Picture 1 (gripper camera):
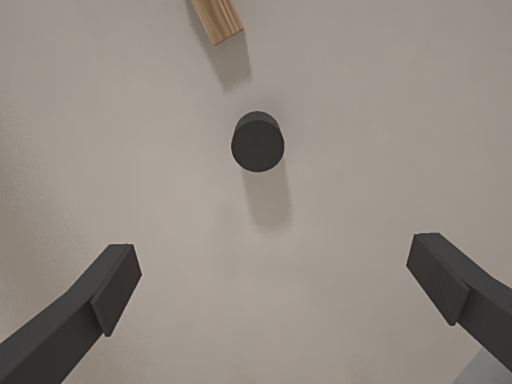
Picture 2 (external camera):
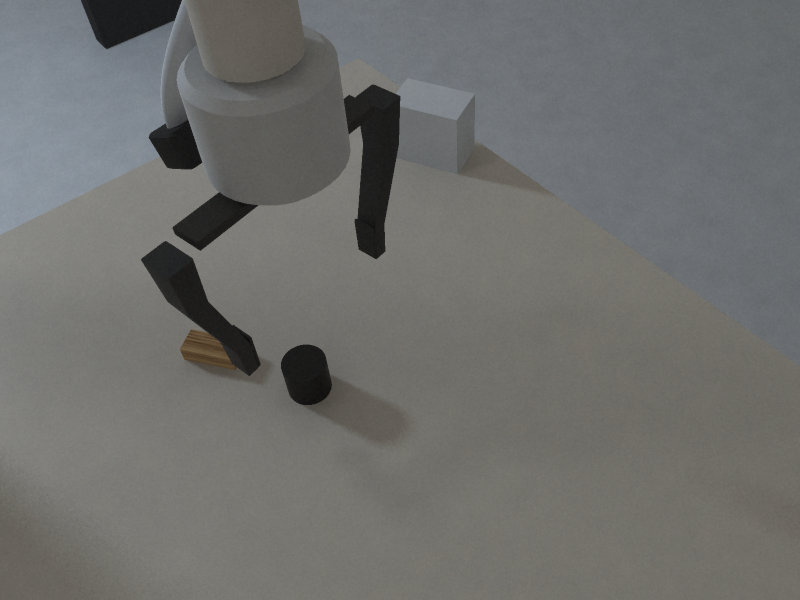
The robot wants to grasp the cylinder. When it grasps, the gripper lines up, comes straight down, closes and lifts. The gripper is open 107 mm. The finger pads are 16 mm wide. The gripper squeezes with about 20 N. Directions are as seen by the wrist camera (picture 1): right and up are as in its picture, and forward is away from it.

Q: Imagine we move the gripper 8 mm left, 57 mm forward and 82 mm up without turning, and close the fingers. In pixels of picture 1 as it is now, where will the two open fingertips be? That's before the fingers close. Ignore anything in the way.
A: [166, 100] and [343, 93]

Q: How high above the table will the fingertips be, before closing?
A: 20 mm

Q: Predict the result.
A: The fingers miss it, and close on air.

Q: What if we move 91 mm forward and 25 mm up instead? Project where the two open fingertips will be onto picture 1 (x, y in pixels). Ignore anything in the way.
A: [191, 194] and [339, 188]

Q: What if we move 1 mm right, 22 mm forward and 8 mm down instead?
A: [160, 265] and [385, 257]
